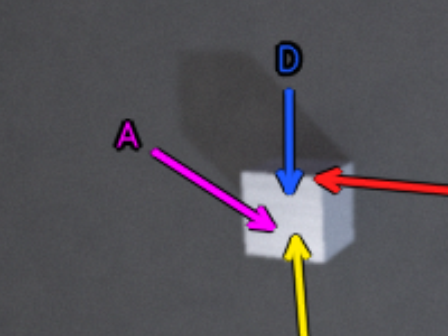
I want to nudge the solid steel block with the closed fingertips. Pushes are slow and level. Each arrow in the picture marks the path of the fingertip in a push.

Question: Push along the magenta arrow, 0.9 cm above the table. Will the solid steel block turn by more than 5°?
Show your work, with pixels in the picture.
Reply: The push goes from (155, 152) to (270, 226).
In the picture, it goes mostly right.
The center of mass is at (299, 207).
The push's line passes below the center of mass.
Pushing right, below the center of mass, turns it counterclockwise.
Answer: Yes
